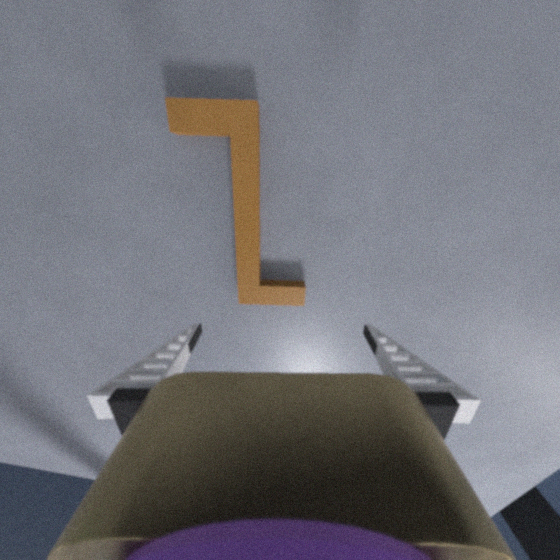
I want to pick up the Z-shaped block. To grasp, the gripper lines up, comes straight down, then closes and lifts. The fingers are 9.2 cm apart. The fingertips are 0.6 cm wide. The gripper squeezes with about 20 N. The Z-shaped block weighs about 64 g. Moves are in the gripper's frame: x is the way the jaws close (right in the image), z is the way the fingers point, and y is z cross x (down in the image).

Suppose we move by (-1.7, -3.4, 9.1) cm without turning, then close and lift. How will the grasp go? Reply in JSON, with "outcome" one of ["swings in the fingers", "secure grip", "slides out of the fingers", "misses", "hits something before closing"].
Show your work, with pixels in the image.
Open fingertips: (210, 232) and (316, 233)
Their height above the table: 0.5 cm
Way in: clear.
The fingers overlap it by 1.0 cm from their tips.
Width at the pads: 1.9 cm
Once gripped, the pads press on it head-on.
Weight: about 64 g
Center of mass: (247, 217), 1.3 cm horizontally from the middle of where it's gripped
The pads can hold that.
Answer: {"outcome": "secure grip"}
